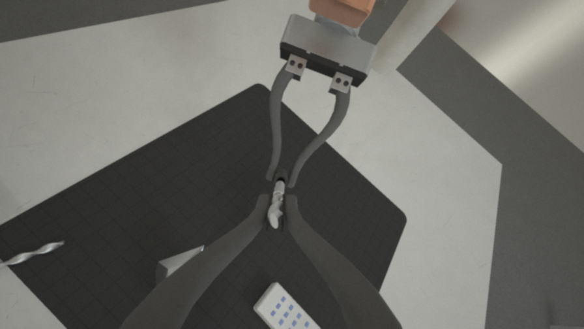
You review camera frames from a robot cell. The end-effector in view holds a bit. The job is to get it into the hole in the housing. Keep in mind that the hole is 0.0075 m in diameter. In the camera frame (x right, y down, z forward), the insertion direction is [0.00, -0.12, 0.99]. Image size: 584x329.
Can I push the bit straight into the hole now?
Yes. It's lined up and straight, so slide it straight in.
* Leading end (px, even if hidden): [280, 185]
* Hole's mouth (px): [280, 181]
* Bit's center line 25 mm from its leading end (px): [278, 191]
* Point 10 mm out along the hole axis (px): [280, 183]

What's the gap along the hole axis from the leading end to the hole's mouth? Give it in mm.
Unclear from nearly end-on: probably 3 to 25 mm. A side view would help.
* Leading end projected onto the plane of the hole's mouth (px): [280, 181]
